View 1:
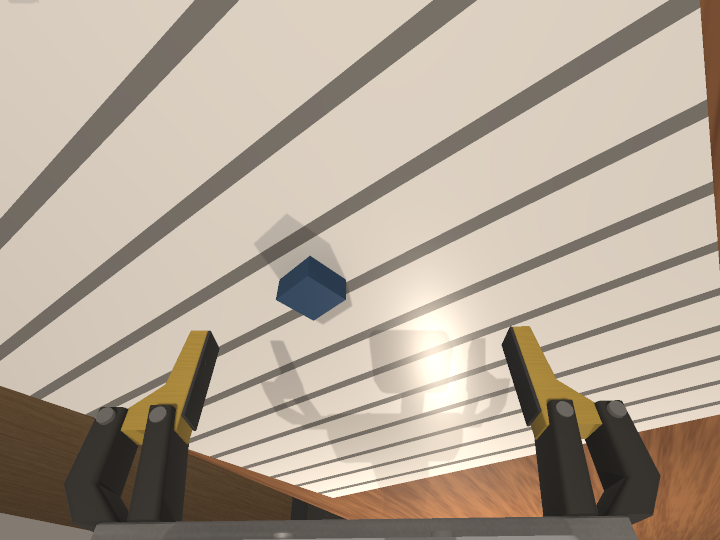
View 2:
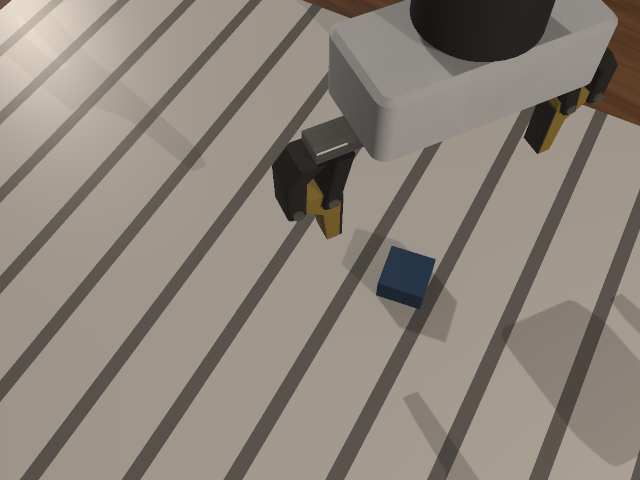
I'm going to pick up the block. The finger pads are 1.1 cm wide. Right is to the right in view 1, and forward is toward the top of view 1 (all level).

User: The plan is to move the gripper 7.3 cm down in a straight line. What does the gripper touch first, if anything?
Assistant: The table
